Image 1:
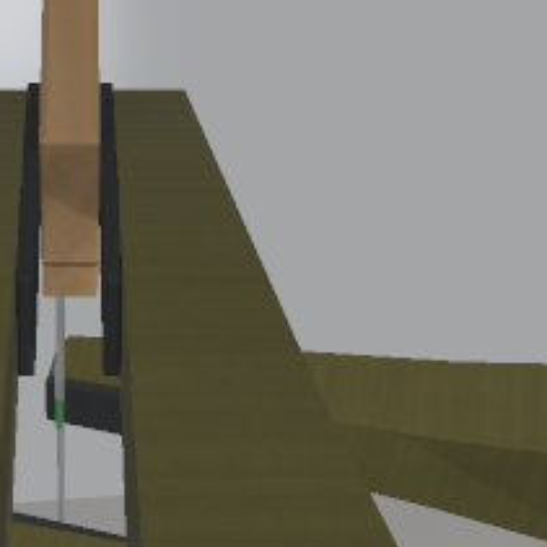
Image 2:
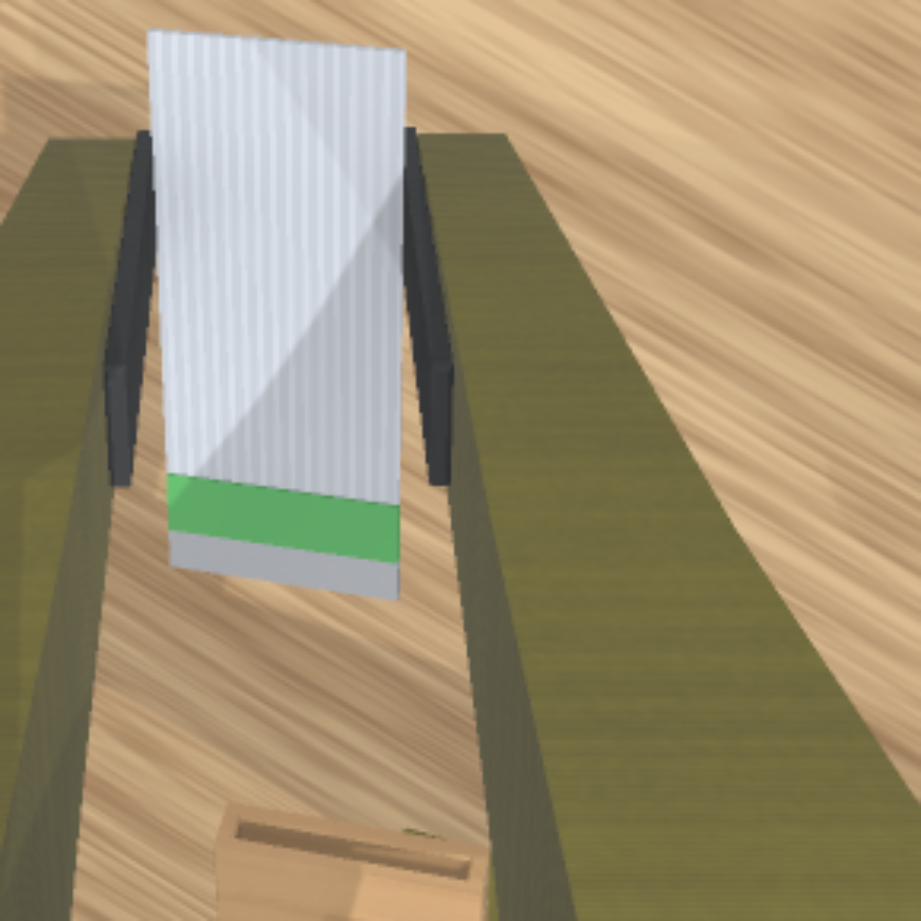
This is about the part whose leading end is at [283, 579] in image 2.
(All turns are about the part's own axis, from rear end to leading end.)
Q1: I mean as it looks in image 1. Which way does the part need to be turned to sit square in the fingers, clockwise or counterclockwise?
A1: Clockwise
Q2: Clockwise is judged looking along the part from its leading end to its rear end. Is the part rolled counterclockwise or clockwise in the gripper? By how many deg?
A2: Counterclockwise, 13 deg
